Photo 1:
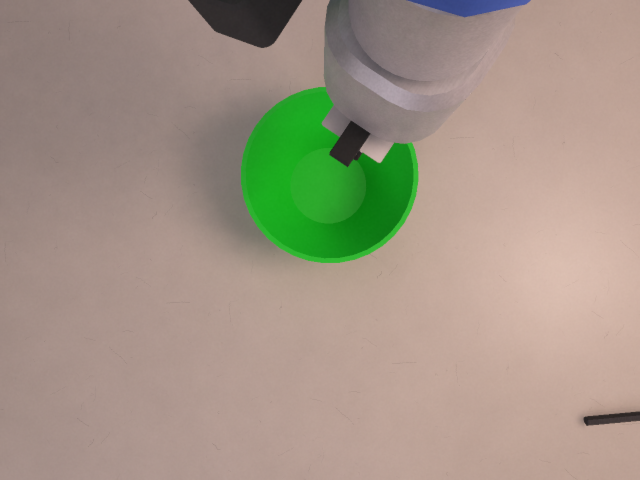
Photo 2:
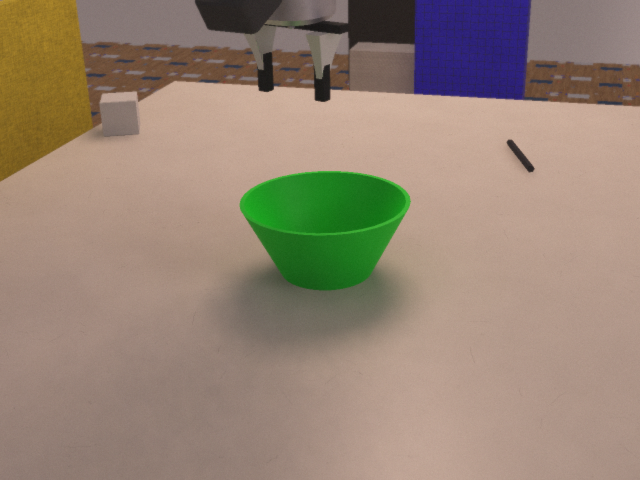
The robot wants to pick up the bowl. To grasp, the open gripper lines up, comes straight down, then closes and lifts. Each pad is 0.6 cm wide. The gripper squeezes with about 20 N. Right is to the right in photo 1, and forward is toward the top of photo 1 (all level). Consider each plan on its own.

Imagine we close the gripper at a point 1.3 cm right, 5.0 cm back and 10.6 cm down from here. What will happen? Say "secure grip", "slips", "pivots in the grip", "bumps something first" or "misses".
bumps something first

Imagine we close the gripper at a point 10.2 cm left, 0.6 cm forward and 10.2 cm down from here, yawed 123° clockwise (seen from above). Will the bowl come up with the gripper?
No

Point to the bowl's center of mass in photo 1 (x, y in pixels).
[328, 181]
